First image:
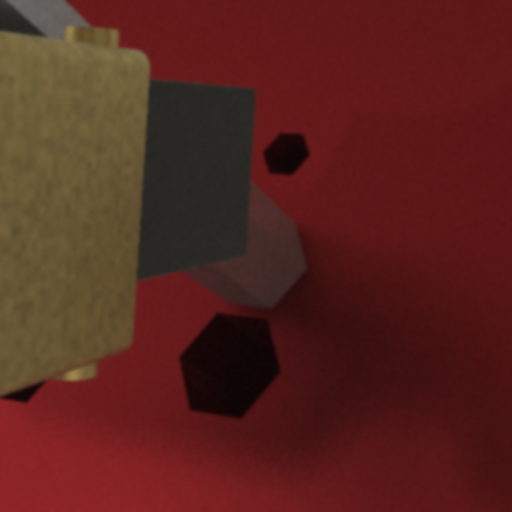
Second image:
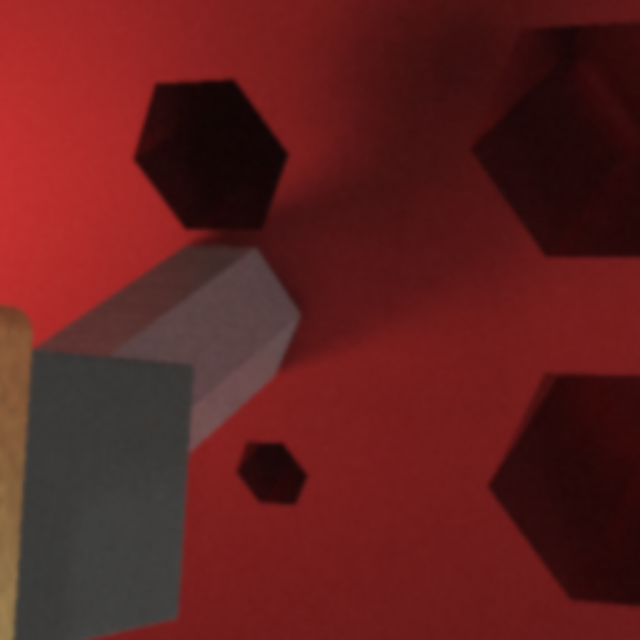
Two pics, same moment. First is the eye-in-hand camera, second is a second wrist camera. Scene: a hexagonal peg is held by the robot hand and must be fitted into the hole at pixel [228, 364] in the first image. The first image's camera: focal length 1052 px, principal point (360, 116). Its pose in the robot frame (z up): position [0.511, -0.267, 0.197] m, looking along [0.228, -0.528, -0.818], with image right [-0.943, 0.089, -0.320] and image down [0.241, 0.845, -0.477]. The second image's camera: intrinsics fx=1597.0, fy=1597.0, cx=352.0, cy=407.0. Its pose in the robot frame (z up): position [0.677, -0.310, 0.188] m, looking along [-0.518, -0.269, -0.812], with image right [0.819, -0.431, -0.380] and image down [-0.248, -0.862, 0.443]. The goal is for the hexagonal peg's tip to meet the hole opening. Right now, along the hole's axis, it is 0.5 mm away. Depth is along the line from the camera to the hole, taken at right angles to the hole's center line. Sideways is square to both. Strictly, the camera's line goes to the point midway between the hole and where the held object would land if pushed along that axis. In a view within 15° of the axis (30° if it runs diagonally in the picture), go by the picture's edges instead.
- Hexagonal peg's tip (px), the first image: (260, 261)
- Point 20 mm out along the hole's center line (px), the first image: (172, 326)
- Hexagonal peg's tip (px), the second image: (229, 311)
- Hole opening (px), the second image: (209, 156)
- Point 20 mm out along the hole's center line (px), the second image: (117, 220)
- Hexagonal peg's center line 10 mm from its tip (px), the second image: (187, 344)
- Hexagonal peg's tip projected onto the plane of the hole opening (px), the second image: (231, 309)
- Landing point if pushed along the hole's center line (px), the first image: (261, 262)
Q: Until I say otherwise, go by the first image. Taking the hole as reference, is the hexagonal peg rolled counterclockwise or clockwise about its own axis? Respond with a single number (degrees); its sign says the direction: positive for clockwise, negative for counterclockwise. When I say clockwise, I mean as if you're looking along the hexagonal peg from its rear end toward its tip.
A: 1.7
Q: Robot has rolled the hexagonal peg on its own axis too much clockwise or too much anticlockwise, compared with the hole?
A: clockwise
